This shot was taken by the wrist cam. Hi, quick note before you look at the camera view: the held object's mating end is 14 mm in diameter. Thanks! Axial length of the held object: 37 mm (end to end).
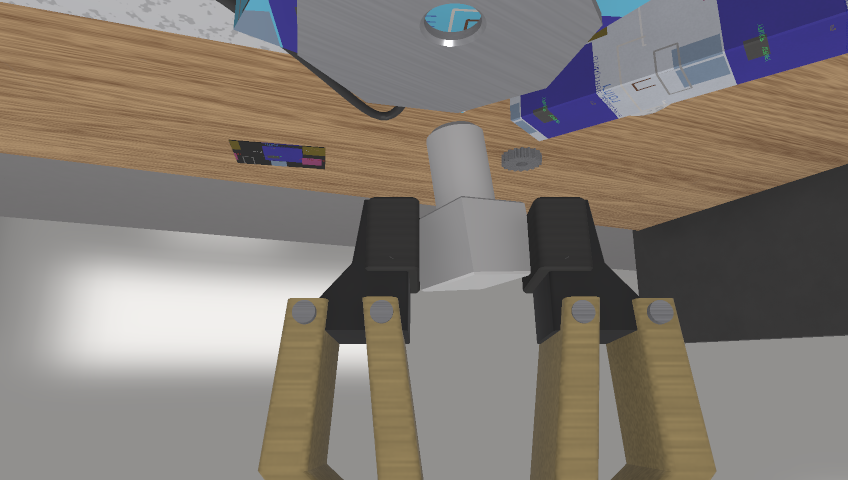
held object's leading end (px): (453, 131)
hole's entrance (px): (452, 26)
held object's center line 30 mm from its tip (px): (473, 250)
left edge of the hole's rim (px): (424, 27)
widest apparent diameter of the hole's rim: 58 px
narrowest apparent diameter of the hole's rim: 37 px
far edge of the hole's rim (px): (453, 43)
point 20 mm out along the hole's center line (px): (453, 96)
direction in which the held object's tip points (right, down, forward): [-0.14, -0.96, 0.23]
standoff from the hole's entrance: 29.6 mm
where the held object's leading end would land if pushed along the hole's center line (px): (452, 25)
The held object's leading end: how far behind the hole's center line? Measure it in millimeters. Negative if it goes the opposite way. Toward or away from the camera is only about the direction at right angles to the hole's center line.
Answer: -0.2
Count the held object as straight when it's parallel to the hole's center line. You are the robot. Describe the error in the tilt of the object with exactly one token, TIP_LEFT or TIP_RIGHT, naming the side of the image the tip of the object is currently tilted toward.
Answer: TIP_LEFT
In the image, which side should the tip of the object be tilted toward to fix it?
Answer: Right
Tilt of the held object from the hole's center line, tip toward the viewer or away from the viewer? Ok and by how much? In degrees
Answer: toward, 1°
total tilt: 8°
